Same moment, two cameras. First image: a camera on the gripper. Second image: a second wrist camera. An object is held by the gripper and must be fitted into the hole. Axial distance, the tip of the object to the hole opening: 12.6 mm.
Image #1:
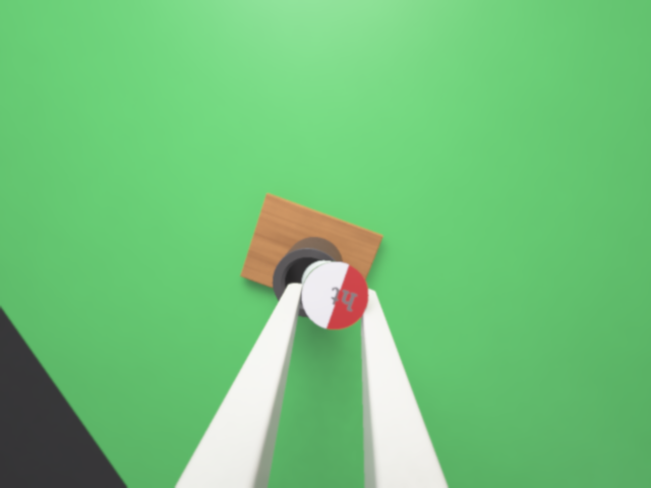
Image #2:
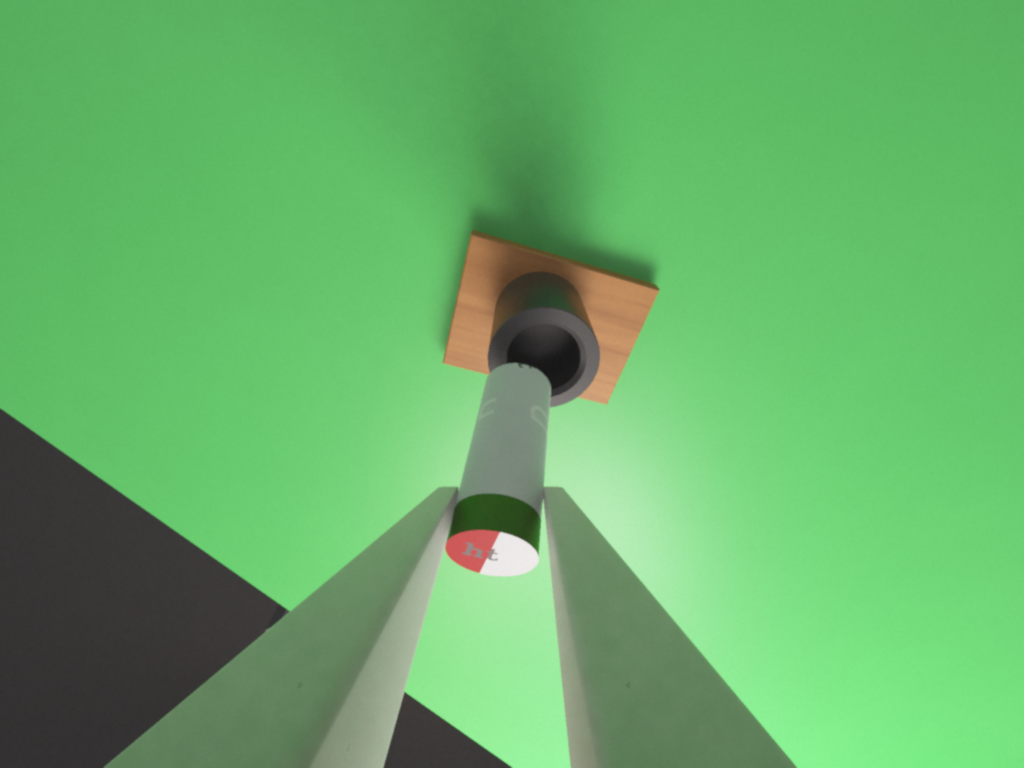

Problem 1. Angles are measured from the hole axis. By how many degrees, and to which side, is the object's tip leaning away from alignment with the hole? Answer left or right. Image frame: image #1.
3 degrees, left

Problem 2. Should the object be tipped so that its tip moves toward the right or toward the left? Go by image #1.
Its tip should move toward the right.

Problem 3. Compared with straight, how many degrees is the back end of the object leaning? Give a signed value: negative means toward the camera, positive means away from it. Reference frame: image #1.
-13°

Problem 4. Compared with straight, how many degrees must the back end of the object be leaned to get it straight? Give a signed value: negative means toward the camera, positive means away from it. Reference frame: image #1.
+13°

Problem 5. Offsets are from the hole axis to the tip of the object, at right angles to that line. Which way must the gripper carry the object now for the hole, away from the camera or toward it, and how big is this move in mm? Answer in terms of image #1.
Away from the camera, 7 mm.

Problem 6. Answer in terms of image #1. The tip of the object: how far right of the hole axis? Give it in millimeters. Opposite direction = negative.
+9

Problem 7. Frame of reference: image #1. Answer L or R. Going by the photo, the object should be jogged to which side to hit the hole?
L

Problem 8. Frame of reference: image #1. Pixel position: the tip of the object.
(323,282)

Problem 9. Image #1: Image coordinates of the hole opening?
(307,283)

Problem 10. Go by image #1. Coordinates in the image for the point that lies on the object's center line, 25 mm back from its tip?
(327,286)

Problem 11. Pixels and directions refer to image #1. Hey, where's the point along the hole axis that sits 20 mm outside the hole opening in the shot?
(304,294)

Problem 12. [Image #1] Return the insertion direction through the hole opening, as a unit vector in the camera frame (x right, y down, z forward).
[0.05, -0.19, 0.98]

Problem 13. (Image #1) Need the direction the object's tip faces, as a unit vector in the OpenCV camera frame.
[-0.07, 0.02, 1.00]

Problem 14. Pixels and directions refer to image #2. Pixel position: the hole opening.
(543,361)

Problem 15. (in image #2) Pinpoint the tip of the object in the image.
(517,389)

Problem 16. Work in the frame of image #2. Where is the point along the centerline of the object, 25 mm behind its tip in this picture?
(509,440)

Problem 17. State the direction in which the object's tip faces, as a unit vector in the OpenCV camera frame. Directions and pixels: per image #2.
[0.10, -0.67, 0.73]

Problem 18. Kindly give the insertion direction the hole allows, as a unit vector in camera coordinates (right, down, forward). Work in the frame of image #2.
[0.00, -0.50, 0.87]

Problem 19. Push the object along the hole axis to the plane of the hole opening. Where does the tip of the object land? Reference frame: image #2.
(518,373)

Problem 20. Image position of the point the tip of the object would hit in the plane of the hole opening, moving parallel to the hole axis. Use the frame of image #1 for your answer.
(324,276)
